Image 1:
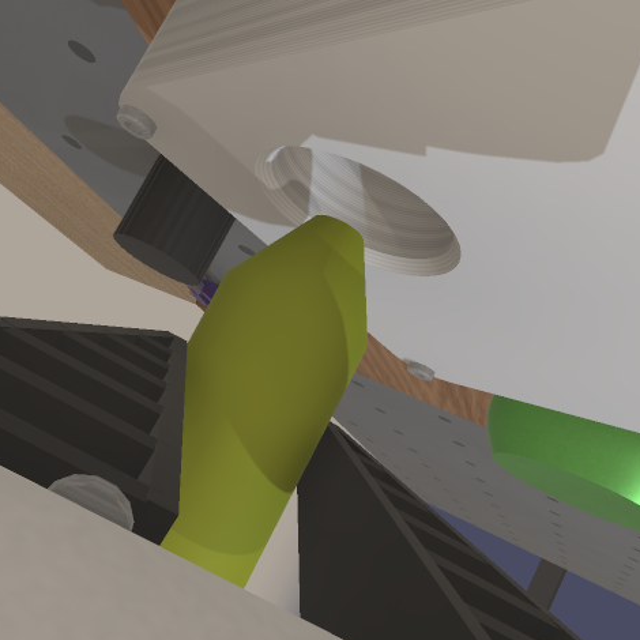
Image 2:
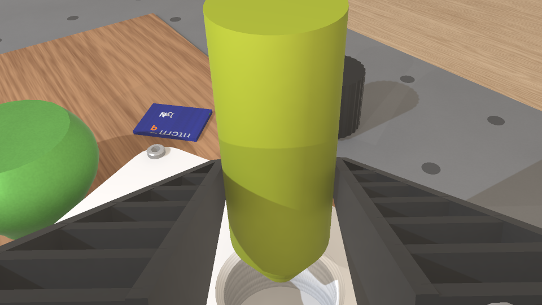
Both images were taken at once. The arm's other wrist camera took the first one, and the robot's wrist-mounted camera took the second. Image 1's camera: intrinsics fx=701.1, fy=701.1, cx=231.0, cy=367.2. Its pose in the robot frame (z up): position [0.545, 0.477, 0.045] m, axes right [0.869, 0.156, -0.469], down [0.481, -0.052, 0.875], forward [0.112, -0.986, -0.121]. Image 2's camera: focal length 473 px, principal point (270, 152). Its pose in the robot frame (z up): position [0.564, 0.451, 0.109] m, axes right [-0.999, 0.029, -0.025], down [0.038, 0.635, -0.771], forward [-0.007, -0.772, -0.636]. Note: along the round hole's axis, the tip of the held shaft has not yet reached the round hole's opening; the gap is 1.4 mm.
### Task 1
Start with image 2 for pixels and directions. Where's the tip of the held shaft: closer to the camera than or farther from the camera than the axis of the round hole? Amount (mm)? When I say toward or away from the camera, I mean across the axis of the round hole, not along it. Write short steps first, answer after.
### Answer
Image 2: tip at (280, 268), round hole at (279, 285)
Image 1: tip at (338, 230), round hole at (353, 217)
Let g be the gap along the axis, d the offset away from image 2's camera, and s the offset to the right in image 2
s ≈ 0.3 mm
In image 2 it looks 4.3 mm out along the axis: 0.57 g + 0.82 d = 4.3
In image 1 it looks 2.8 mm out along the axis: 0.93 g + 0.37 d - 0.07 s = 2.8
Solving: g = 1.3 mm, d = 4.3 mm
So: Farther, 4.3 mm
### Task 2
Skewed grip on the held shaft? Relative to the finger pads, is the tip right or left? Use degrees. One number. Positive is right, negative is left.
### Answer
0
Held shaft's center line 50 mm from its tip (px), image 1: (183, 523)
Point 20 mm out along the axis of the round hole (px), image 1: (291, 334)
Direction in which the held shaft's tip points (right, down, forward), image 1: [0.47, -0.88, 0.12]
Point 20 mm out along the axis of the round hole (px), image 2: (278, 234)
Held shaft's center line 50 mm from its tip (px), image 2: (277, 111)
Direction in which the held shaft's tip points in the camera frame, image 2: [0.02, 0.77, 0.64]
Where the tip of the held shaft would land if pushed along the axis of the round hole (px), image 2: (280, 271)
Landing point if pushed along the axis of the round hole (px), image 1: (342, 223)
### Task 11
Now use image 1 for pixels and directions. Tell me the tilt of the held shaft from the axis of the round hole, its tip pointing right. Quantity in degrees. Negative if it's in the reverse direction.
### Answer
0
